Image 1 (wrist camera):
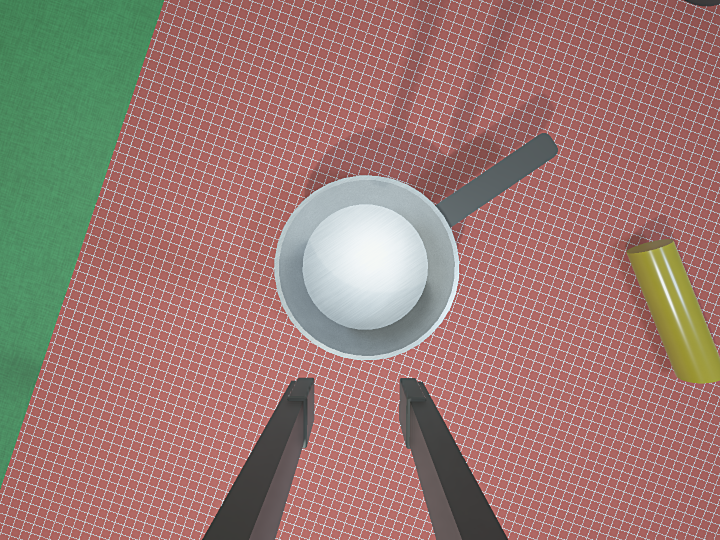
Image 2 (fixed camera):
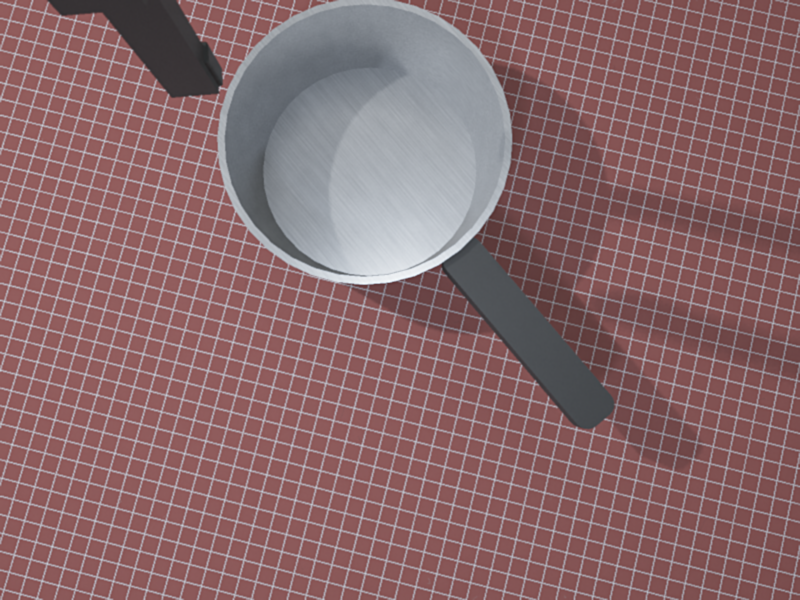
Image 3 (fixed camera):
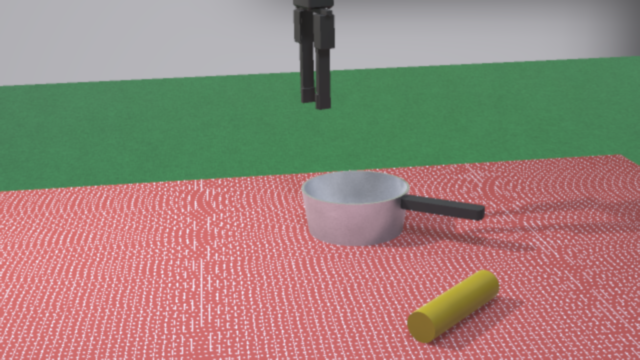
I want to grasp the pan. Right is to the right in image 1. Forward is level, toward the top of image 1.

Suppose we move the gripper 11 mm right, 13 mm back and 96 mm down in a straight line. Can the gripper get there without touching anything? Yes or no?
Yes
